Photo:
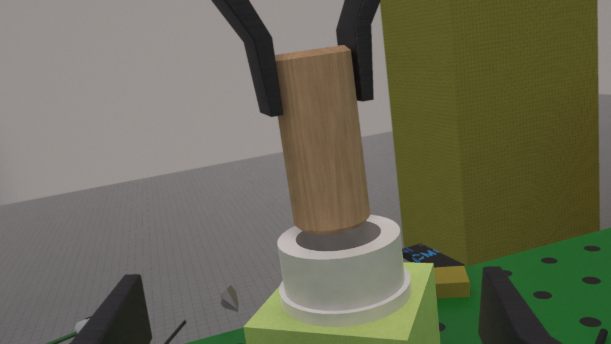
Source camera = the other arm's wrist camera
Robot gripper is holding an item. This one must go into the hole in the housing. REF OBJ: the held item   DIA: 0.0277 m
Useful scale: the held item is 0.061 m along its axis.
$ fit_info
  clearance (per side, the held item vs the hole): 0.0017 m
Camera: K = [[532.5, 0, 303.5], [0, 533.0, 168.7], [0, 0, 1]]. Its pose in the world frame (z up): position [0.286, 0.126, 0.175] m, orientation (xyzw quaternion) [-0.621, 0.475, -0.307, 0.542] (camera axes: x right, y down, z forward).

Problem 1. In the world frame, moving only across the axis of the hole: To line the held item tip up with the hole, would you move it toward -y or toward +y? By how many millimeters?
-y, 1.4 mm
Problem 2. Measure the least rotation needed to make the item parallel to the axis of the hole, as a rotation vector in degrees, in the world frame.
[1, 0, 0]
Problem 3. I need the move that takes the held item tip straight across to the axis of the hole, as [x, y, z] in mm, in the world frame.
[0.2, -1.4, 0.0]
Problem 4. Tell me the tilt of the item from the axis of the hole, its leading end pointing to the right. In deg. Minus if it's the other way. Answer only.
0
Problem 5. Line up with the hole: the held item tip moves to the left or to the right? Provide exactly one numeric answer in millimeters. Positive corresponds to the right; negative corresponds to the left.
+1.4
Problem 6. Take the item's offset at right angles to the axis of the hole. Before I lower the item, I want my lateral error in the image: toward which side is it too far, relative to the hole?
The left.
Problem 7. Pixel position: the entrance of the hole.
(338, 234)
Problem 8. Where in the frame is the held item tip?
(332, 222)
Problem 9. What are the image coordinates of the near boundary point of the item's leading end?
(333, 233)
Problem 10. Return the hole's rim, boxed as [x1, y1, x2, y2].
[295, 219, 380, 251]
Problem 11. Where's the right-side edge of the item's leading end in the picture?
(365, 218)
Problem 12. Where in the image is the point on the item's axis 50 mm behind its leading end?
(313, 83)
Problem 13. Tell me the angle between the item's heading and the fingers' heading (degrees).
1°
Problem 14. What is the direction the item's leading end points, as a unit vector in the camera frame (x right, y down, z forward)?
[0.14, 0.97, 0.21]
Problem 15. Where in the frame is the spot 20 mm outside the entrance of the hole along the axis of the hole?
(331, 181)
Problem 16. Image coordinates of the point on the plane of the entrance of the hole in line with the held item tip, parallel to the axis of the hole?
(334, 234)
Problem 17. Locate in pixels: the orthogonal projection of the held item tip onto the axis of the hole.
(336, 222)
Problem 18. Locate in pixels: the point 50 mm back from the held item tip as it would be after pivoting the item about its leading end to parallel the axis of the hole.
(314, 83)
